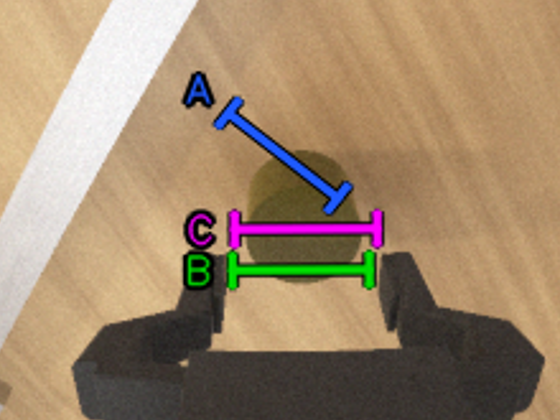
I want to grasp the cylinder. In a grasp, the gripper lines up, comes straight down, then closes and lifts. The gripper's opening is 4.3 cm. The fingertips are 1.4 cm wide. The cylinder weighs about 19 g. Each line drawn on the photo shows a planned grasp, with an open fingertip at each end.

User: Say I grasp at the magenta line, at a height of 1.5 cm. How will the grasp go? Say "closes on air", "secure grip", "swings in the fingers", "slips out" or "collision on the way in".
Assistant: secure grip
